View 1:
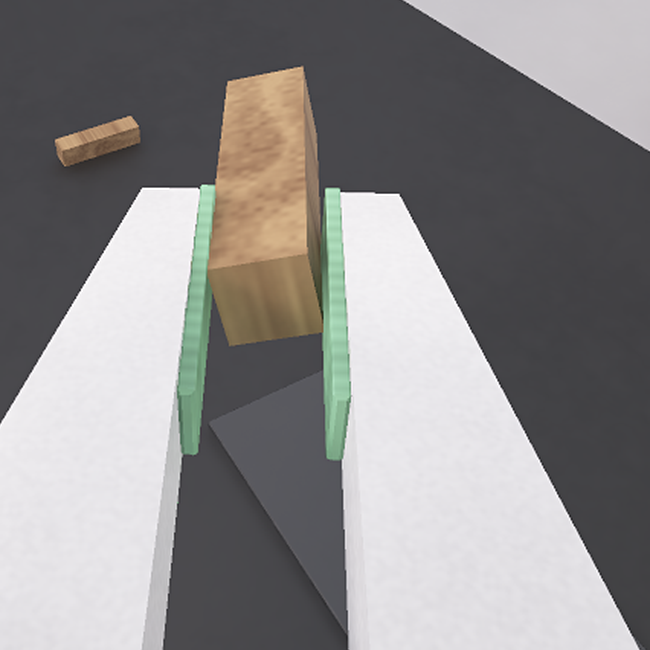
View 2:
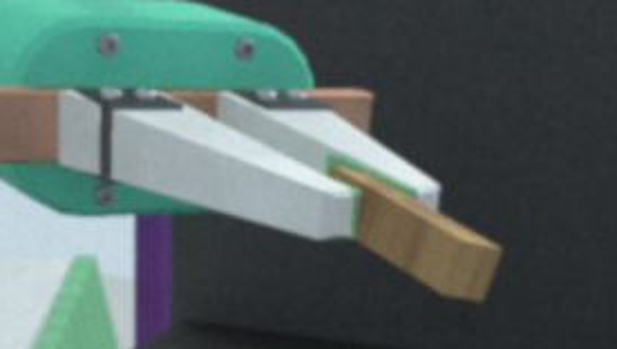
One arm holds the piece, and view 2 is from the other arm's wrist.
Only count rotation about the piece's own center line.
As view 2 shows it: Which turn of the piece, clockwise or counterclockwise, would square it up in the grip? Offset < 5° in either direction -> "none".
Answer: Counterclockwise
